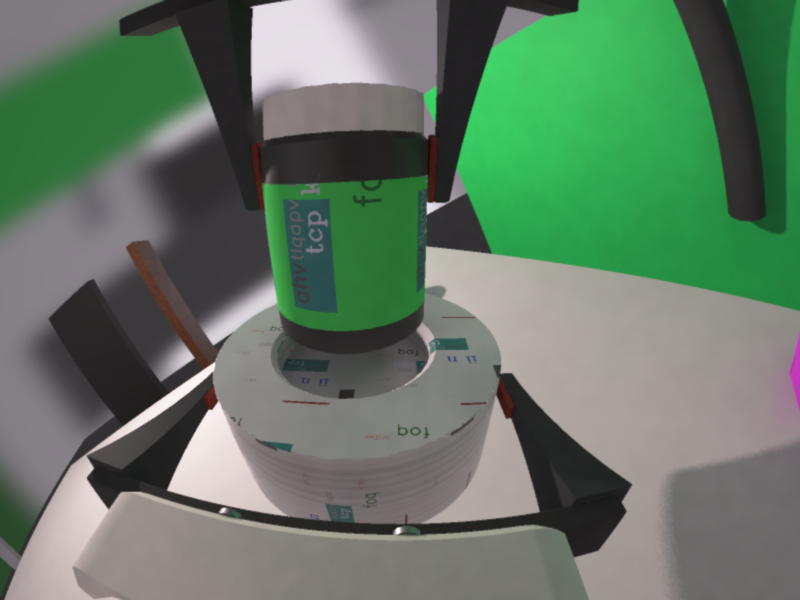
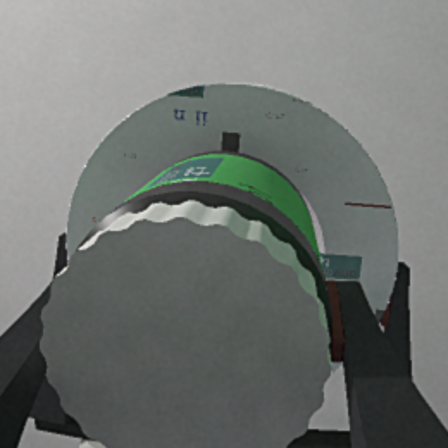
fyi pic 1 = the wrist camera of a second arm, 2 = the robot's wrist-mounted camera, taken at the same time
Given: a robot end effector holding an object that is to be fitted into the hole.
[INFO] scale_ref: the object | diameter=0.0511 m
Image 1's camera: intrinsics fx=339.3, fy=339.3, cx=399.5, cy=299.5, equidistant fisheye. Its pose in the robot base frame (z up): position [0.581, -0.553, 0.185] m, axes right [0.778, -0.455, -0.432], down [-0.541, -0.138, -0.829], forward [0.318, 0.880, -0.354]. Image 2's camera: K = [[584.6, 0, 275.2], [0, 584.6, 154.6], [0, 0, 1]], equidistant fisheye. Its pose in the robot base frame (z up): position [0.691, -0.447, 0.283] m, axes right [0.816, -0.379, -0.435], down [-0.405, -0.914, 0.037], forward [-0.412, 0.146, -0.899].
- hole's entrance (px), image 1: [352, 342]
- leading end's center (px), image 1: [352, 316]
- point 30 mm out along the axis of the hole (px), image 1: [346, 261]
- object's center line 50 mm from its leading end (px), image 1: [344, 174]
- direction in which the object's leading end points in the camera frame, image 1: [0.00, 0.90, 0.43]
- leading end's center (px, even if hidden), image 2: [223, 240]
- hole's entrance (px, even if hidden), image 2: [225, 255]
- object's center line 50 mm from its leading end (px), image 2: [199, 306]
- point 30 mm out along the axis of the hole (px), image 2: [214, 290]
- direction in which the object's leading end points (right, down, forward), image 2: [0.01, -0.13, 0.99]
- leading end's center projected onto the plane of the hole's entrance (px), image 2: [225, 233]
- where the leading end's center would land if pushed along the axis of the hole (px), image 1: [353, 333]

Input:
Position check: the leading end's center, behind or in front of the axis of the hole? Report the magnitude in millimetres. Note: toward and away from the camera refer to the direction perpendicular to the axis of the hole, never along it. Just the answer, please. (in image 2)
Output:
in front, 6 mm

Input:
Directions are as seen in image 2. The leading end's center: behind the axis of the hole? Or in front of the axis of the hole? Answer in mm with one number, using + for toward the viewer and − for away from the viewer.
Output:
+6

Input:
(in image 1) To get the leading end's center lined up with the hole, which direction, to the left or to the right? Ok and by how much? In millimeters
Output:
left, 1 mm

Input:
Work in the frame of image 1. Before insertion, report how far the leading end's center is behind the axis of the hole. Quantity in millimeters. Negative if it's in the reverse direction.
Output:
+7

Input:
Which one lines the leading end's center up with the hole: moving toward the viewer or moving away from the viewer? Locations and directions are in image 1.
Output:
toward
